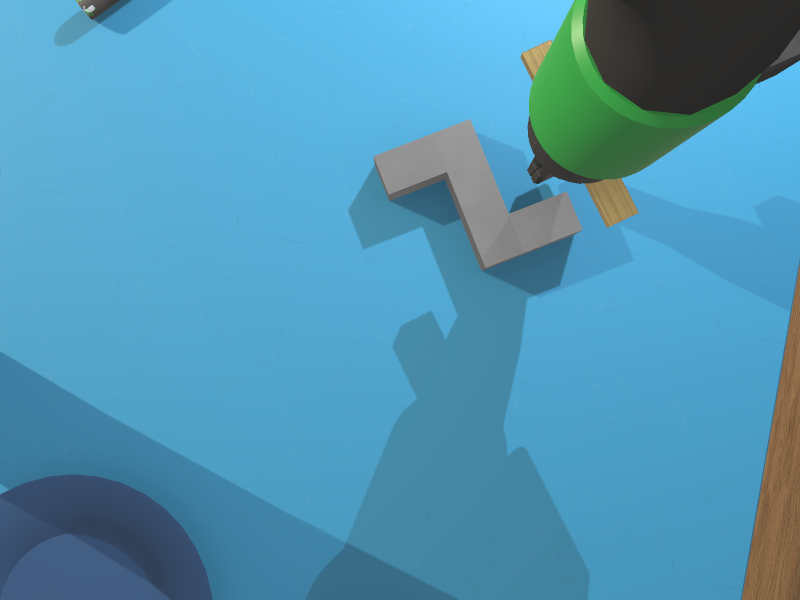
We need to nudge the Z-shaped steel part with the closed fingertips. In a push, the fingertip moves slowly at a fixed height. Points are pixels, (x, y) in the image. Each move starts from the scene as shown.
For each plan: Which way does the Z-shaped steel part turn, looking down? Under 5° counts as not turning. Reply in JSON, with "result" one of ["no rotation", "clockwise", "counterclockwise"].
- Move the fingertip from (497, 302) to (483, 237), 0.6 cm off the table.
{"result": "no rotation"}
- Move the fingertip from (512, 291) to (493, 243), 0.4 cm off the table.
{"result": "no rotation"}
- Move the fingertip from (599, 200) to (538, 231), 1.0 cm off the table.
{"result": "clockwise"}
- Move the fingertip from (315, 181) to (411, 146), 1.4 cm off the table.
{"result": "clockwise"}
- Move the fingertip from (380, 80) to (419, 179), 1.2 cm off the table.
{"result": "counterclockwise"}
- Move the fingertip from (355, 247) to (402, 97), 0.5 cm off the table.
{"result": "clockwise"}
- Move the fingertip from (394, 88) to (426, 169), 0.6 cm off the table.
{"result": "counterclockwise"}
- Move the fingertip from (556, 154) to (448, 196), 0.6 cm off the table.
{"result": "counterclockwise"}
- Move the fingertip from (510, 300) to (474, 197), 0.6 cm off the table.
{"result": "no rotation"}
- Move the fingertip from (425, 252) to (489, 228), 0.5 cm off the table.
{"result": "counterclockwise"}
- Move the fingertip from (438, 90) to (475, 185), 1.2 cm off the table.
{"result": "no rotation"}
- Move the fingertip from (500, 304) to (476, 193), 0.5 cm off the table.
{"result": "no rotation"}
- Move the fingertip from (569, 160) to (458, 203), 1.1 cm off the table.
{"result": "no rotation"}
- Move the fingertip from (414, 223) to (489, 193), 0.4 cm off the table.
{"result": "no rotation"}
